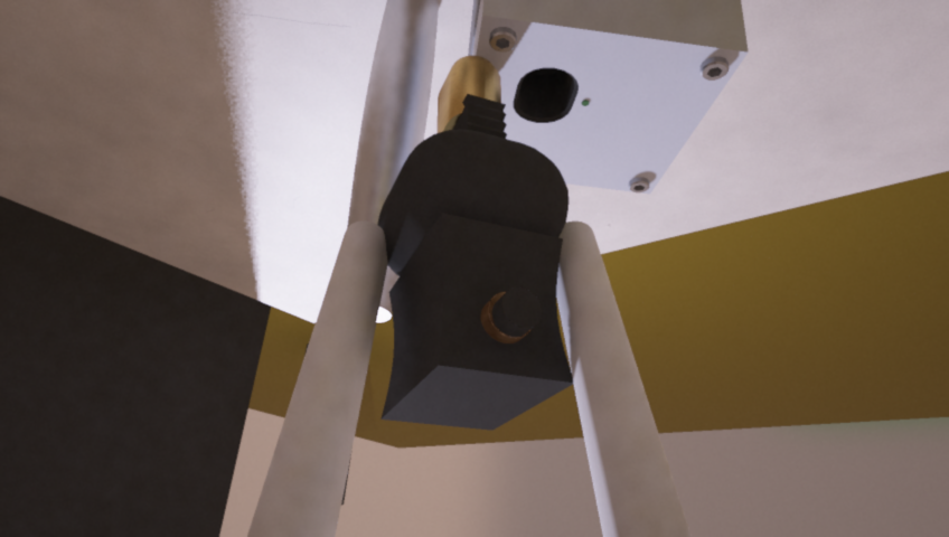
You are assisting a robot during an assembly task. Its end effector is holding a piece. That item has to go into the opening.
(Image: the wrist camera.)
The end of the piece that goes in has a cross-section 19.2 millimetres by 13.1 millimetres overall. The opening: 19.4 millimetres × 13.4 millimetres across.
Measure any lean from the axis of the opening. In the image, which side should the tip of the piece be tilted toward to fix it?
Right
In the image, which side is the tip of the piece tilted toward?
Left
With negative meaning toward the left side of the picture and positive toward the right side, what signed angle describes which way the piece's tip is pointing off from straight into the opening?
-5°
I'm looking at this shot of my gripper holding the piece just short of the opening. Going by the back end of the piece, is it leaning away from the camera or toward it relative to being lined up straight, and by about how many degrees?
Toward the camera, 3°
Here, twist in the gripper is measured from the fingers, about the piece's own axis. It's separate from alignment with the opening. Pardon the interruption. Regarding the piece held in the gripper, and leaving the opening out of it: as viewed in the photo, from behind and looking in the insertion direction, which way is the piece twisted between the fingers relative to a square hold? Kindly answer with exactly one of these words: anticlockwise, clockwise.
clockwise
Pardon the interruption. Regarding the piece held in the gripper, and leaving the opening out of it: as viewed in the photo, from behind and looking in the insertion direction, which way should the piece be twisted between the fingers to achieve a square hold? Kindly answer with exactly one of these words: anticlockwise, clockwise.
anticlockwise
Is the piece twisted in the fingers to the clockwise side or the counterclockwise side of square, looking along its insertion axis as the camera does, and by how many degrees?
the clockwise side, 22 degrees
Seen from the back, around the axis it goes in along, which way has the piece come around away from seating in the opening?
Clockwise
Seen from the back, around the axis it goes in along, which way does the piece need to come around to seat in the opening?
Counterclockwise
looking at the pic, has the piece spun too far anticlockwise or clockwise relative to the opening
clockwise
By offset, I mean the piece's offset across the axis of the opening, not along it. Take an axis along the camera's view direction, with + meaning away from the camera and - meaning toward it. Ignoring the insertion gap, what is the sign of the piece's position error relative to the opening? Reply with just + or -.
-
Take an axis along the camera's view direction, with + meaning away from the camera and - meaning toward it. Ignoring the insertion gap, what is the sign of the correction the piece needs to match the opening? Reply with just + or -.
+
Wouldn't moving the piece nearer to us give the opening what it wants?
No
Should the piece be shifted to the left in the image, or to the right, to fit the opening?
It should be shifted to the right.
